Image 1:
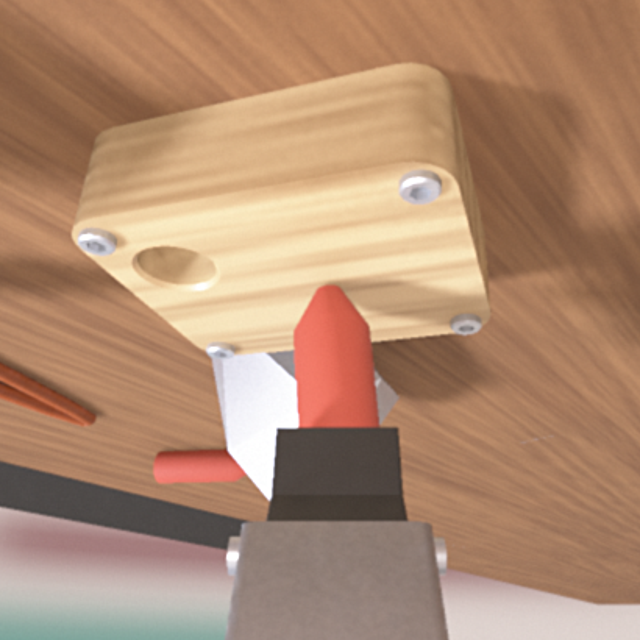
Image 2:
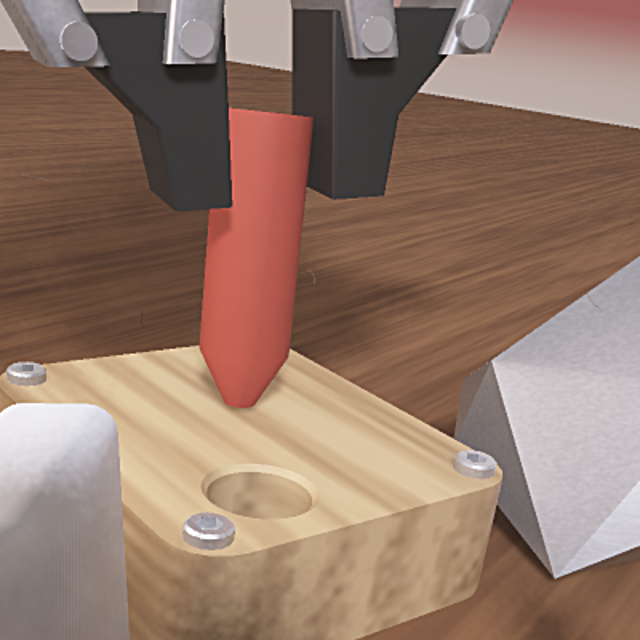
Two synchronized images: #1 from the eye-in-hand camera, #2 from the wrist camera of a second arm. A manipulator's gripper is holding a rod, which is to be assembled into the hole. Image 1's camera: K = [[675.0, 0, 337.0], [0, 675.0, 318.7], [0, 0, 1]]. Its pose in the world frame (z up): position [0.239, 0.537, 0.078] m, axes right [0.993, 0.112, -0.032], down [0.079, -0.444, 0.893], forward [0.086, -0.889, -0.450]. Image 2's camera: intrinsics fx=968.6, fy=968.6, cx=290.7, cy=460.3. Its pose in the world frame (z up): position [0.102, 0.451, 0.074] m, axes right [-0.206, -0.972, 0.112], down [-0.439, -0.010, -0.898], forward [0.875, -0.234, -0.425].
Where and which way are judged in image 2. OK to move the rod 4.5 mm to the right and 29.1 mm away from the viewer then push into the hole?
No. That move goes the wrong way. Swing the rod's back end 6° toward the viewer, pivoting on its tip. Shift the rod 4.5 mm to the right and 29.1 mm toward the viewer. Then slide it straight in.

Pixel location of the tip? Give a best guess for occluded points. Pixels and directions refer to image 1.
(328, 290)

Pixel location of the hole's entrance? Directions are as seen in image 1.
(176, 269)

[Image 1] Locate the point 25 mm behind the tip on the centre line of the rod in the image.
(337, 413)

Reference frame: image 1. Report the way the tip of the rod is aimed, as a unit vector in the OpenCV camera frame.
[-0.07, -0.90, 0.42]

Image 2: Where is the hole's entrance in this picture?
(260, 490)

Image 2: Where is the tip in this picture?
(239, 403)

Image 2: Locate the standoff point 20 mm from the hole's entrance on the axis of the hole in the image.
(275, 354)

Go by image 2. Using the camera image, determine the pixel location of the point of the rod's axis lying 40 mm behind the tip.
(262, 152)

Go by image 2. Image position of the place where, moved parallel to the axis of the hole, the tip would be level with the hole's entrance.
(239, 408)

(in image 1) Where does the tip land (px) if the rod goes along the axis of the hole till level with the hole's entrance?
(328, 287)
